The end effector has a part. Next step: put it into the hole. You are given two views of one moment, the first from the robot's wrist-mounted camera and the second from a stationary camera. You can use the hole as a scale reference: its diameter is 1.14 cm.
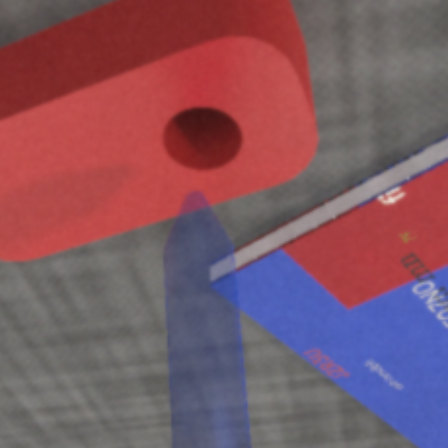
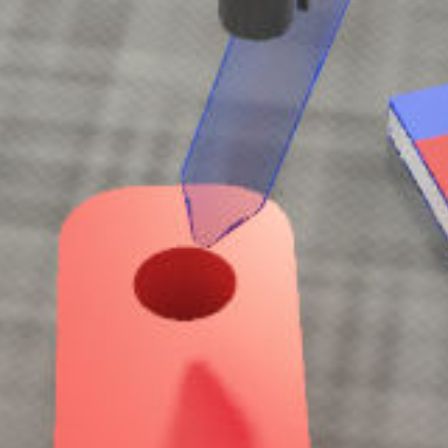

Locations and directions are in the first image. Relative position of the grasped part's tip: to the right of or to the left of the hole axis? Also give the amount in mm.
1 mm left
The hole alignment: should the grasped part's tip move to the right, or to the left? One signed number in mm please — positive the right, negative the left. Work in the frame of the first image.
+1
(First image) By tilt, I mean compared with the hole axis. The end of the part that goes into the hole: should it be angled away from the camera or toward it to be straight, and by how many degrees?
Away from the camera, 16°
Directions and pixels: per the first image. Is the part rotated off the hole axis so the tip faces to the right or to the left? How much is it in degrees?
4° left
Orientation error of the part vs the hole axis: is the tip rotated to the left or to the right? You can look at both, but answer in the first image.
left
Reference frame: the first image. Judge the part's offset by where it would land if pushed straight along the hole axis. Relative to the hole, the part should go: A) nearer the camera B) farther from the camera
A
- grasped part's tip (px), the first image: [194, 195]
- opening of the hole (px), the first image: [202, 139]
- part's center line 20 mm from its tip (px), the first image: [203, 331]
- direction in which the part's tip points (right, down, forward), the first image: [-0.07, -0.93, 0.37]
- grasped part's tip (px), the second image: [202, 239]
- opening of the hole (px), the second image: [185, 283]
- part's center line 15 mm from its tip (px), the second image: [241, 141]
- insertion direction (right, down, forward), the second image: [-0.02, 0.66, 0.75]
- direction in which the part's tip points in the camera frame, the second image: [-0.30, 0.62, 0.73]
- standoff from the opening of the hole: 8 mm
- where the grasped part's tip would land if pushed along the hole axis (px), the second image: [204, 295]
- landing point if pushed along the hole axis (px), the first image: [195, 154]
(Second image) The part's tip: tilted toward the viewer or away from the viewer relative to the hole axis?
away
